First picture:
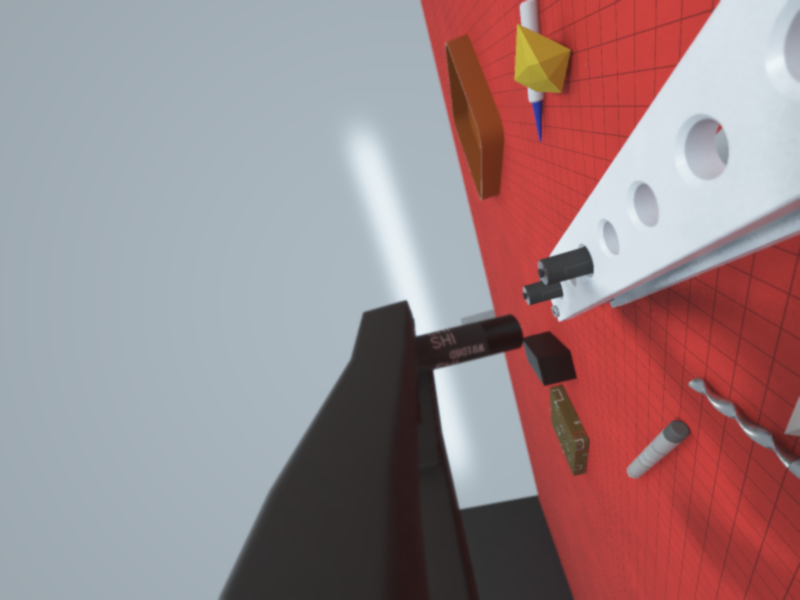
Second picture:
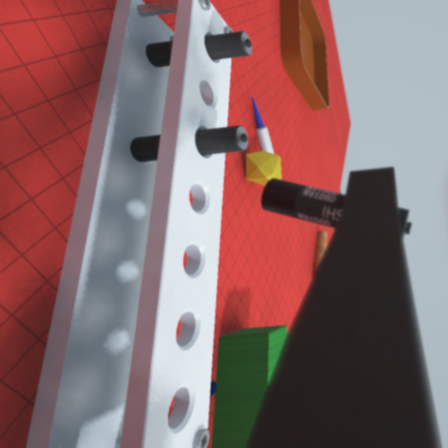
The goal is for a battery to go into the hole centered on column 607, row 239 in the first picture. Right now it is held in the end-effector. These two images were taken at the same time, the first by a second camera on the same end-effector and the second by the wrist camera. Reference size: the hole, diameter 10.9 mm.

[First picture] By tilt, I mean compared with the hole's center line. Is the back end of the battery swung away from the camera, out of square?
No
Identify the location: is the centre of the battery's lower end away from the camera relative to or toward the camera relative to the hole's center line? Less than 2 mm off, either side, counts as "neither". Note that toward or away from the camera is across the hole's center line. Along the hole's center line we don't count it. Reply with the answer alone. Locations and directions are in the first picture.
toward
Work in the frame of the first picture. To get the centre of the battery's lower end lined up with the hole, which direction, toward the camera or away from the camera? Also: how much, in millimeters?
away, 9.8 mm
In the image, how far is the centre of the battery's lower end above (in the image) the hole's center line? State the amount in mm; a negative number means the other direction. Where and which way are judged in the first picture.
-19.2
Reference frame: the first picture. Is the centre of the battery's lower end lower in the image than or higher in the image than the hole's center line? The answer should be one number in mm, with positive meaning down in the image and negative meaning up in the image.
19.2
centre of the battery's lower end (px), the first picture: (514, 331)
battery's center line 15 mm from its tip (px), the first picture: (467, 342)
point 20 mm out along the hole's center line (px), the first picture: (542, 258)
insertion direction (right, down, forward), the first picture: [0.95, -0.28, -0.16]
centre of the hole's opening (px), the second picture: (200, 197)
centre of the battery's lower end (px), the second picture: (269, 193)
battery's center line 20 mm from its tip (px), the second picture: (329, 208)
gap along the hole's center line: 36.1 mm
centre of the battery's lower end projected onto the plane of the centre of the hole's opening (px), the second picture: (159, 205)
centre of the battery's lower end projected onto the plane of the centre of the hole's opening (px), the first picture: (644, 297)
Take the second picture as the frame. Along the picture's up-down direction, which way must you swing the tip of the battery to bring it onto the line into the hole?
Downward
